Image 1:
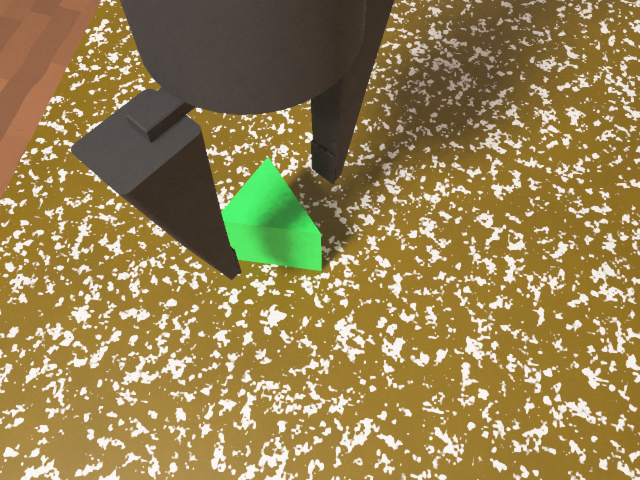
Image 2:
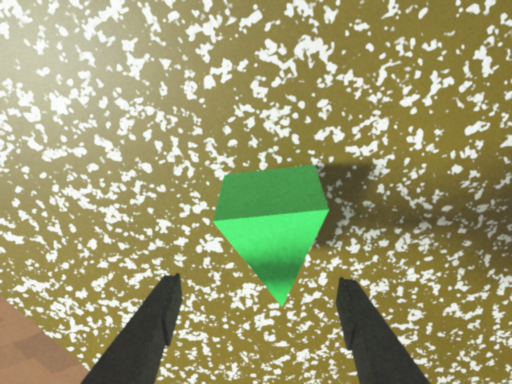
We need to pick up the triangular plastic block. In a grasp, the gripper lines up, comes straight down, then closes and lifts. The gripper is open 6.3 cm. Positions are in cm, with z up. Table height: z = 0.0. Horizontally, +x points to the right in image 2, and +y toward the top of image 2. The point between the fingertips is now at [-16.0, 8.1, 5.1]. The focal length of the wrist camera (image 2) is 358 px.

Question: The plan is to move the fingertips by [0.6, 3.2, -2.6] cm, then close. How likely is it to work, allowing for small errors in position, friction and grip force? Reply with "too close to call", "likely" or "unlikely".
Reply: too close to call
